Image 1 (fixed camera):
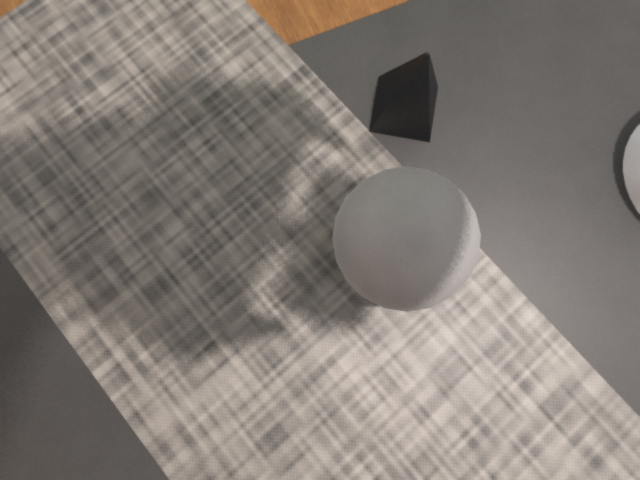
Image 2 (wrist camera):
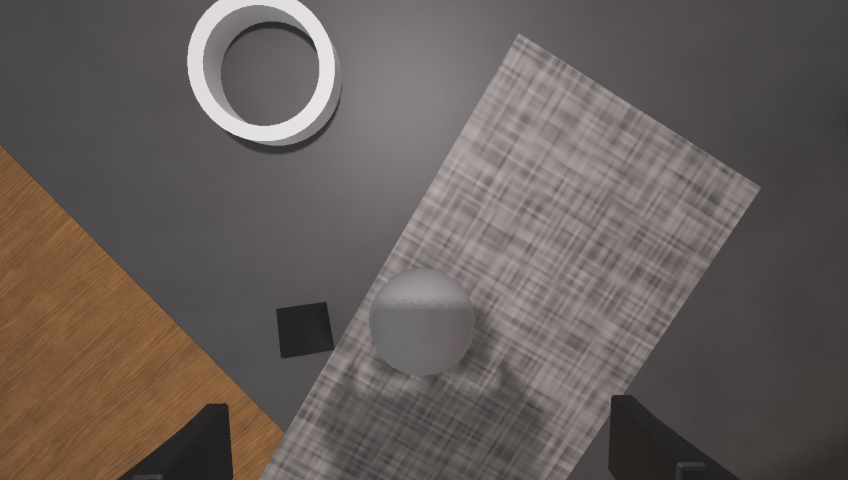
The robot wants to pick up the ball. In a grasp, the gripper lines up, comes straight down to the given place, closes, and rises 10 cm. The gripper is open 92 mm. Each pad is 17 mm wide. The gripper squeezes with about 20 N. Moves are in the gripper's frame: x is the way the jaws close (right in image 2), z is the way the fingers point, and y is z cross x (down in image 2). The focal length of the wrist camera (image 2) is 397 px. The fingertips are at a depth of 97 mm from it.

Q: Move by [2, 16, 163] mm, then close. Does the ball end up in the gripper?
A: Yes

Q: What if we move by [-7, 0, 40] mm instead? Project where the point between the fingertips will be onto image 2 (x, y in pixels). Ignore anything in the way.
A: [400, 366]

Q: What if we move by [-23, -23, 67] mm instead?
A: [362, 284]

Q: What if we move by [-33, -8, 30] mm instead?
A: [315, 358]

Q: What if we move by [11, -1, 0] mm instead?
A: [467, 431]
